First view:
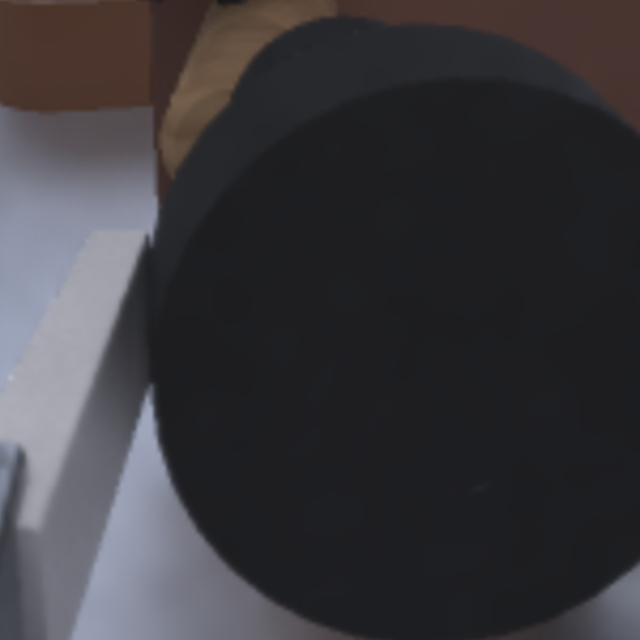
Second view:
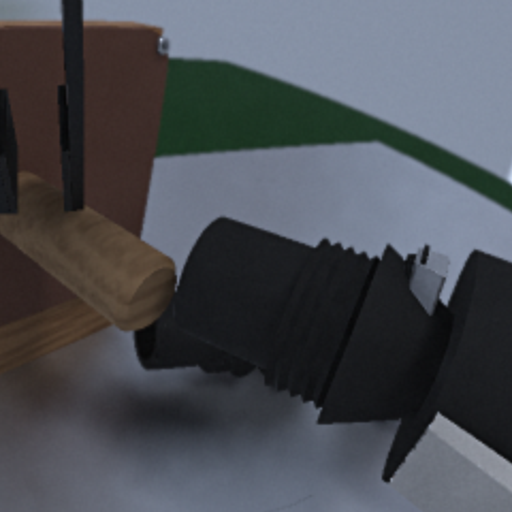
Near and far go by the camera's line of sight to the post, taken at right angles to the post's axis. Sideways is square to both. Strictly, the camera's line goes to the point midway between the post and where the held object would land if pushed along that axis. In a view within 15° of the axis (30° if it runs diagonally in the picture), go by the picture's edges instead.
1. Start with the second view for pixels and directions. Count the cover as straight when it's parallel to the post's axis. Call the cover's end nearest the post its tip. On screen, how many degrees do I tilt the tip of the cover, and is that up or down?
9.8°, up

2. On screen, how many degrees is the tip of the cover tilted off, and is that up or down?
9.8°, down

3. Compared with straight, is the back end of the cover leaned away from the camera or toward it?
Away from the camera

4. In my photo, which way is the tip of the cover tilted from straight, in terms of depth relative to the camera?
Toward the camera

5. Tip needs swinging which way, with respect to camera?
Away from the camera.

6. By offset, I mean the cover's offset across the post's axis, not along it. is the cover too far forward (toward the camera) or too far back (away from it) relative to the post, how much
too far back, 8.2 mm

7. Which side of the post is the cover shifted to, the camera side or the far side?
The far side, 8.2 mm.

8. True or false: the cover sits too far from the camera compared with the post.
True

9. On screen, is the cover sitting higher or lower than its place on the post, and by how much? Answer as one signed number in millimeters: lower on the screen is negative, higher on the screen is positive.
+11.5 mm

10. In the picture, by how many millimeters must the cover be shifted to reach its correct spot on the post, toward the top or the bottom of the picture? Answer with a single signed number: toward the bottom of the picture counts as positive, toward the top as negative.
+11.5 mm
